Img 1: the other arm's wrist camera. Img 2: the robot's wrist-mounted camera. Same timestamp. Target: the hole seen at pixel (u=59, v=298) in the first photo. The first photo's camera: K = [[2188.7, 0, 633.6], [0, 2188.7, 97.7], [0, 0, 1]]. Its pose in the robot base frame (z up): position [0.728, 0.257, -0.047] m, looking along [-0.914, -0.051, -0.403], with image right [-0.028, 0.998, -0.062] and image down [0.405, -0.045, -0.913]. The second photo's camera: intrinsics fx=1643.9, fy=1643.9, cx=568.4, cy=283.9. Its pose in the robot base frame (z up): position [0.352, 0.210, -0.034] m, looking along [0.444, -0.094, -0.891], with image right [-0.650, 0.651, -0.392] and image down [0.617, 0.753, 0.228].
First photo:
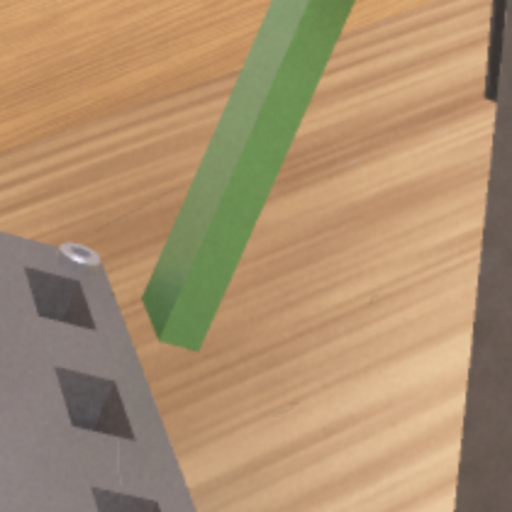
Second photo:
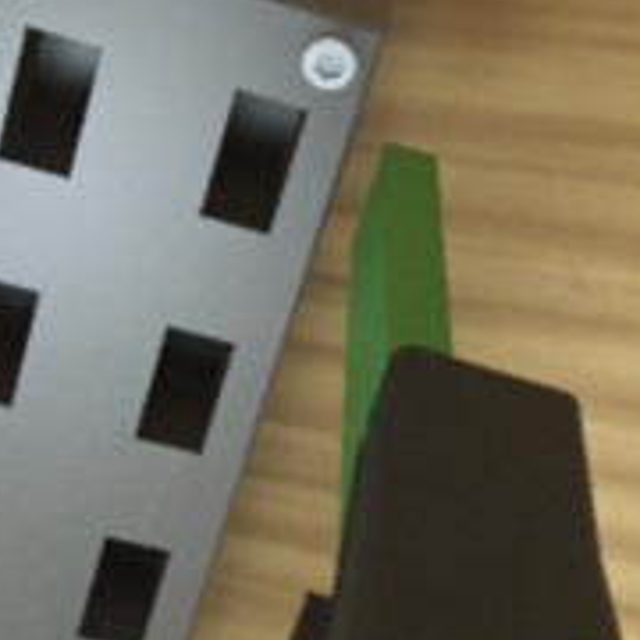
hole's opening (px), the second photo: (253, 163)
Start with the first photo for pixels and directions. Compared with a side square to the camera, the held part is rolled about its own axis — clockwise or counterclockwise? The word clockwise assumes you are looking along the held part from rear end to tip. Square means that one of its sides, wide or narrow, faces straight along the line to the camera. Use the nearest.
counterclockwise
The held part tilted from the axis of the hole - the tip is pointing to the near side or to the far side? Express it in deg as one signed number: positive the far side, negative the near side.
0
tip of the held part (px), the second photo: (393, 201)
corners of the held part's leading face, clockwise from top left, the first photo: (141, 298), (180, 309), (198, 352), (158, 341)
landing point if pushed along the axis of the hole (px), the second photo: (393, 201)
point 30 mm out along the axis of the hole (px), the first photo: (138, 114)
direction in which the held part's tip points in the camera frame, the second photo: [-0.10, -0.43, 0.90]
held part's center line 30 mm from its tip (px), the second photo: (394, 312)
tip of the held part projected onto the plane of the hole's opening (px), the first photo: (169, 325)
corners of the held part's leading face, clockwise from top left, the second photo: (385, 140), (437, 155), (400, 261), (350, 246)
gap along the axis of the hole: 0 mm
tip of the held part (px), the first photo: (169, 325)
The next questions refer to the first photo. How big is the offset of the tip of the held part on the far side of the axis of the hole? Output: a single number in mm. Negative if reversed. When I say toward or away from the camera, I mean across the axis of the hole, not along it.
6
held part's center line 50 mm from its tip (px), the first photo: (302, 23)
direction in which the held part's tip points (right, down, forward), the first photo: [-0.42, 0.89, 0.18]
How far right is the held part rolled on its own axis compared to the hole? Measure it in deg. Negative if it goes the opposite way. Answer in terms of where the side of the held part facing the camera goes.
0
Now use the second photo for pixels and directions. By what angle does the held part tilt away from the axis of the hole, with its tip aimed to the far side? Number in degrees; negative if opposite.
0
